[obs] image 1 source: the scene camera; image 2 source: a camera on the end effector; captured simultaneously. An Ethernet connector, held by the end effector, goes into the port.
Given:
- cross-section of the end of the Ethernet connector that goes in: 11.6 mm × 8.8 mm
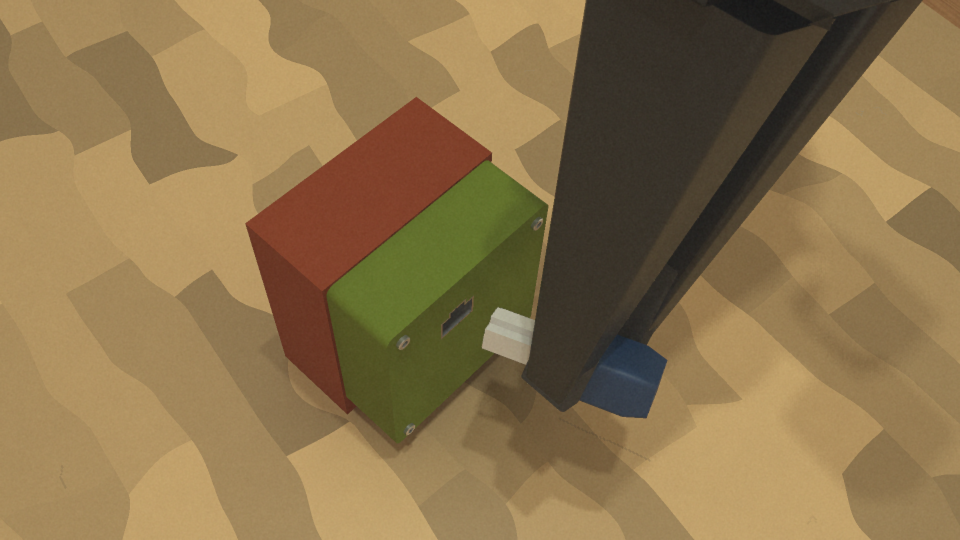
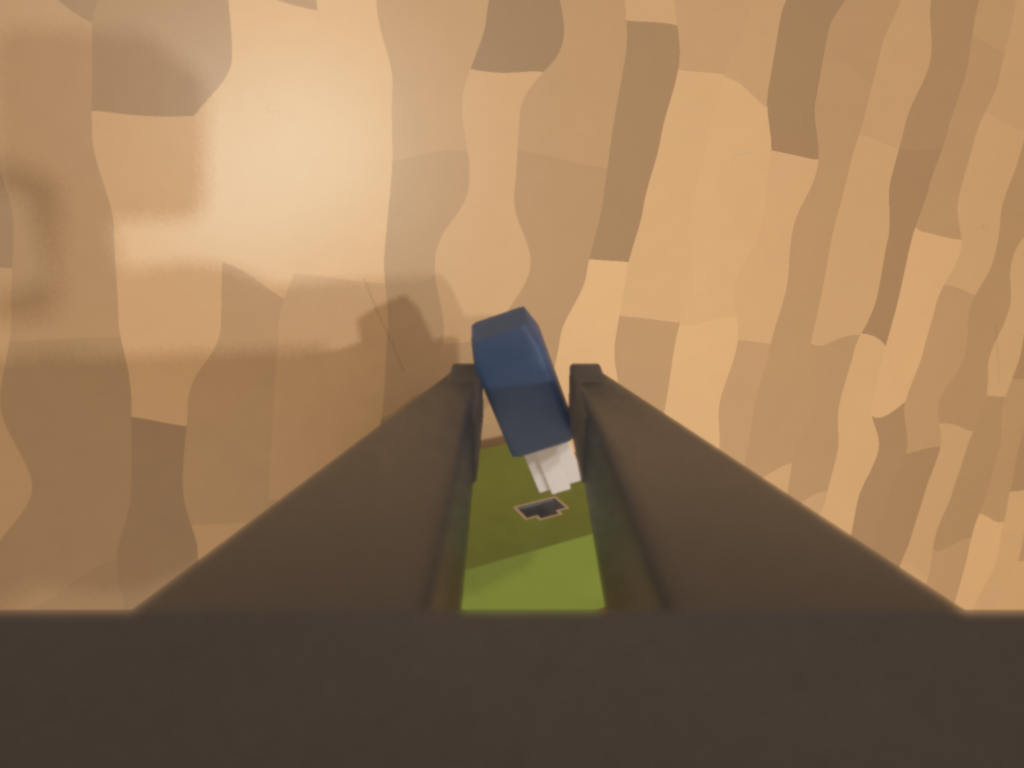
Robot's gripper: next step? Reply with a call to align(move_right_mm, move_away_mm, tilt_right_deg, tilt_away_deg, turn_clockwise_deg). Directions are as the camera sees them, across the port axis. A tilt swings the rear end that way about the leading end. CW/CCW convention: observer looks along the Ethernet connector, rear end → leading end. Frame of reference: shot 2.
align(-5.5, 10.0, 16, 12, -24)
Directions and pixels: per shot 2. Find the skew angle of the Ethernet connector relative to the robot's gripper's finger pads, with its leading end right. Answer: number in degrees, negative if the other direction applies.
19
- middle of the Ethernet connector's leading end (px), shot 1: (490, 327)
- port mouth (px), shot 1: (457, 317)
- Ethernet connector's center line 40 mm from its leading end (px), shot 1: (628, 378)
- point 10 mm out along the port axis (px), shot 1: (482, 338)
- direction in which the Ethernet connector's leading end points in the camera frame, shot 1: [-0.92, -0.32, 0.24]
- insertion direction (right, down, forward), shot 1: [-0.73, -0.59, 0.35]
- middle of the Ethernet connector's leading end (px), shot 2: (559, 479)
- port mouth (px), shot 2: (540, 507)
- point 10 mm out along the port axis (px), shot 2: (539, 475)
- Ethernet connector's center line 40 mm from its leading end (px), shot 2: (509, 352)
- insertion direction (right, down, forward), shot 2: [0.06, 0.95, 0.30]
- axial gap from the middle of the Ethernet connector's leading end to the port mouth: 13.3 mm
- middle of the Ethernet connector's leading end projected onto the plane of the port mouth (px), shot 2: (561, 524)
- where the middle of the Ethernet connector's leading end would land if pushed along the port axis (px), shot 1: (456, 298)
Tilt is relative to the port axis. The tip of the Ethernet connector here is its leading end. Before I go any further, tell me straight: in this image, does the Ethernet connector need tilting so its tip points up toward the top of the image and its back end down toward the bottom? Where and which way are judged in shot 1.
Yes
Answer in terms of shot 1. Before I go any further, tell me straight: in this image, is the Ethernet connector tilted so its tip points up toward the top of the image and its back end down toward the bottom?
No
